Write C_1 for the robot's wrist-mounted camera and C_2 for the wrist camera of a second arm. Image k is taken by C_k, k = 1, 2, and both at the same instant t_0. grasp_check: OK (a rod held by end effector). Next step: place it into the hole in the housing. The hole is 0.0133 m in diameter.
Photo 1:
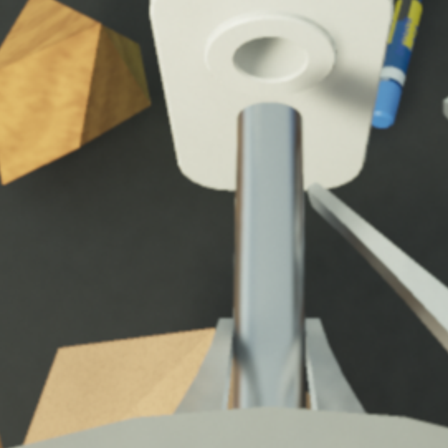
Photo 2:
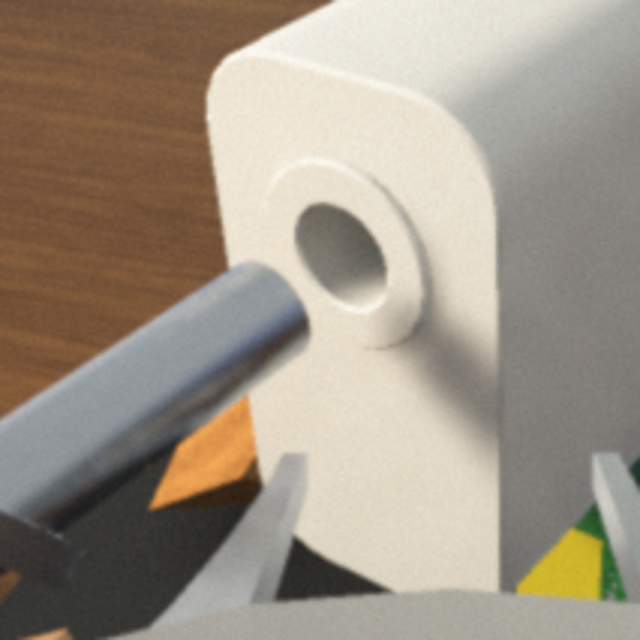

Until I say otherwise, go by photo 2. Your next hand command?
It's lined up and straight, so push it straight in.
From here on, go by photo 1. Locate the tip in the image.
(269, 120)
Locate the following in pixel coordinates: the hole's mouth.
(270, 60)
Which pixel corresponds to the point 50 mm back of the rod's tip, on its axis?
(269, 385)
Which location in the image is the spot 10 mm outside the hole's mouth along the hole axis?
(270, 106)
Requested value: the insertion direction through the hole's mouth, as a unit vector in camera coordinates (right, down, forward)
[0.00, -0.94, 0.33]
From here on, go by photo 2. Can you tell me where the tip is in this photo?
(269, 310)
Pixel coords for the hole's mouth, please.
(340, 258)
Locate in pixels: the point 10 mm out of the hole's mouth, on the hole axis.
(285, 297)
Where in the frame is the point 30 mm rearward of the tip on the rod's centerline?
(68, 449)
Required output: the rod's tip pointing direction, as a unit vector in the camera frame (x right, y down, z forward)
[0.58, -0.53, 0.62]
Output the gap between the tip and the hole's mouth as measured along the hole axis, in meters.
0.0127 m
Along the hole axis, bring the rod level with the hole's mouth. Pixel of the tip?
(340, 260)
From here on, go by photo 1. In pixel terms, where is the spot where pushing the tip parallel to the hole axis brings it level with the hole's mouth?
(269, 61)
